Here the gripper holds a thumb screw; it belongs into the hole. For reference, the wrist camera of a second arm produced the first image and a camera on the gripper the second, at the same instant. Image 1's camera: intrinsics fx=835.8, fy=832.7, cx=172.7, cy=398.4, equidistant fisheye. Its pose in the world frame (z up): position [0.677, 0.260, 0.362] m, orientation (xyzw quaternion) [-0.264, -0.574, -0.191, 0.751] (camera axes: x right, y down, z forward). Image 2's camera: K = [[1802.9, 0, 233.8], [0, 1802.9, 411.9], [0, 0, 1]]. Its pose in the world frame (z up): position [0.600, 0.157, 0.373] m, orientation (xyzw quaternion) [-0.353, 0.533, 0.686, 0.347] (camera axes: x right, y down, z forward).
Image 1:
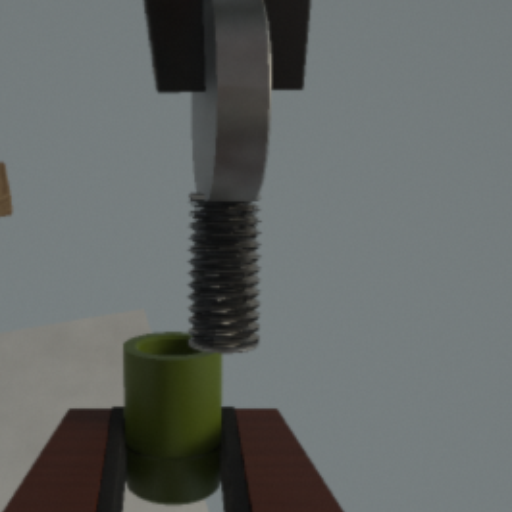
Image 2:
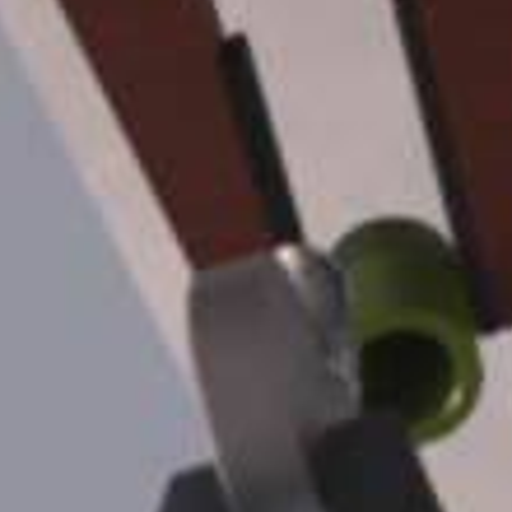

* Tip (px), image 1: (223, 345)
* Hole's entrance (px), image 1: (172, 345)
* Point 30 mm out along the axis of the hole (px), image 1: (171, 149)
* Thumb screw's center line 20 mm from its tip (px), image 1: (224, 199)
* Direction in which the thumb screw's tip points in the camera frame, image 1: [0.00, 0.96, 0.29]
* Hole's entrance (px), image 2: (404, 380)
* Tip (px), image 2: (297, 289)
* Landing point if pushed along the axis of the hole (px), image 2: (297, 272)
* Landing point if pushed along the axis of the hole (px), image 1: (223, 373)
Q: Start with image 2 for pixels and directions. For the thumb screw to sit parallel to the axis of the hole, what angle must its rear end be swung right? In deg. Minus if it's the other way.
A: -1
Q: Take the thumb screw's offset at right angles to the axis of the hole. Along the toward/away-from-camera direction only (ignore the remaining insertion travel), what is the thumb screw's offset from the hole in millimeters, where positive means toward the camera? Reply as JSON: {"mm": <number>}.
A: {"mm": 12.4}
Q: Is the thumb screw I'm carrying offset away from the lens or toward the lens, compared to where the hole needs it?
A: It's offset toward the lens.
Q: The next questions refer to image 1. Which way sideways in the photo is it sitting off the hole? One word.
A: right
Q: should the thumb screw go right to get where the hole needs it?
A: no
